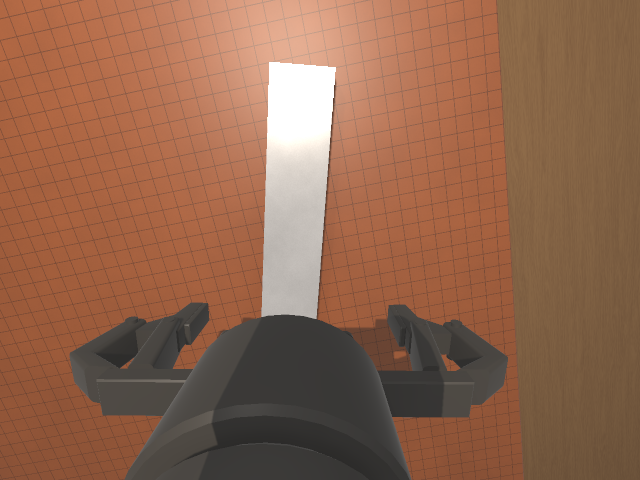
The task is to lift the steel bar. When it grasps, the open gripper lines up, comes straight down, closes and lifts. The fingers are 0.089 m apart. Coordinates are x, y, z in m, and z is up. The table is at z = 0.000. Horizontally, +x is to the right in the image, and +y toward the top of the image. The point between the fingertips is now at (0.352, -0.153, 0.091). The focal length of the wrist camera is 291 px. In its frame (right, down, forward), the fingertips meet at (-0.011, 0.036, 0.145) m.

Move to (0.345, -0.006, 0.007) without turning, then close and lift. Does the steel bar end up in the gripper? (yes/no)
no

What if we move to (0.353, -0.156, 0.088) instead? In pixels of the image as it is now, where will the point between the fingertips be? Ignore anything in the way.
(299, 315)

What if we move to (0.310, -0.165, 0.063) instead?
(232, 309)

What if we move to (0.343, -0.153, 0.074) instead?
(283, 297)

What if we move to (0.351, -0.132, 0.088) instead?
(294, 269)

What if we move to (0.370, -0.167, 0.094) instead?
(334, 341)

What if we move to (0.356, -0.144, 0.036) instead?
(309, 263)

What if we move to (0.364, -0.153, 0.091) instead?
(321, 312)

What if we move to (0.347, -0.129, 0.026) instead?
(296, 238)
